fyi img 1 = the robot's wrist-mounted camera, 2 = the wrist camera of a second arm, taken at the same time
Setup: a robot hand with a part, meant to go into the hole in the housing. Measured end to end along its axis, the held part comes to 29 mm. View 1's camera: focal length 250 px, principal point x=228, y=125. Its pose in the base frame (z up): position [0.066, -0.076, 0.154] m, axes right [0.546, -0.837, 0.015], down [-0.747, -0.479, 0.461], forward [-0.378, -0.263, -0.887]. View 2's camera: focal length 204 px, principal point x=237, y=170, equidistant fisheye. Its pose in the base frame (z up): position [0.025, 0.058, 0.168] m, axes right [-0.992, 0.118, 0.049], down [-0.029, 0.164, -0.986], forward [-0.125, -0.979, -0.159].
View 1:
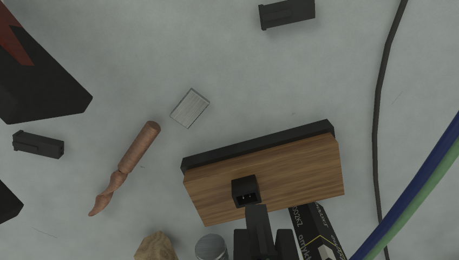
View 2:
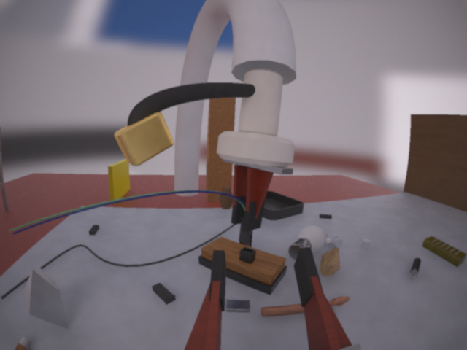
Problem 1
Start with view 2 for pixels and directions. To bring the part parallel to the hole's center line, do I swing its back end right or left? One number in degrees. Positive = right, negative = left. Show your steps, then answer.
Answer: Tip at x=243, y=242
10 mm back along its center line: x=245, y=234
If it were straight, that would be at x=244, y=234
The difference has a component of 0.5 px right
At about 0.88 px/mm, that's 0.5 / 0.88 = 0.6 mm
Its back end leans asin(0.6 / 10) = 3° that way, so its tip points left
So: -3

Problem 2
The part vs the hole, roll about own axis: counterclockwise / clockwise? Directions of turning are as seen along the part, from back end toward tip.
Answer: clockwise
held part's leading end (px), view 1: x=255, y=208
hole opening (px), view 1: x=246, y=198
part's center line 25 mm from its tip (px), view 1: x=262, y=251
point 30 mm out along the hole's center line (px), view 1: x=251, y=242
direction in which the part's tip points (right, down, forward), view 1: [-0.04, -0.55, 0.84]
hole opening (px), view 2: x=248, y=250
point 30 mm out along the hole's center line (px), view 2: x=249, y=228
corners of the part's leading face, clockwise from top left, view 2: x=238, y=240, x=242, y=239, x=249, y=243, x=245, y=244
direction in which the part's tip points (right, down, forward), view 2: [-0.11, 0.99, 0.07]
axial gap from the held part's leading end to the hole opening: 11.4 mm
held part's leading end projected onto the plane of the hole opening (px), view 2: x=243, y=250
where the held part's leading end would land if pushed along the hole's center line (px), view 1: x=253, y=193

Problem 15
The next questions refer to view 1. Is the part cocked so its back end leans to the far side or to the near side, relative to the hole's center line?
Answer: far side

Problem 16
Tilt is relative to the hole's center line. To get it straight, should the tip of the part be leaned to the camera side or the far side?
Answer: Lean it 6° to the far side.

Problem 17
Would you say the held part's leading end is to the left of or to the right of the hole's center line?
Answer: right
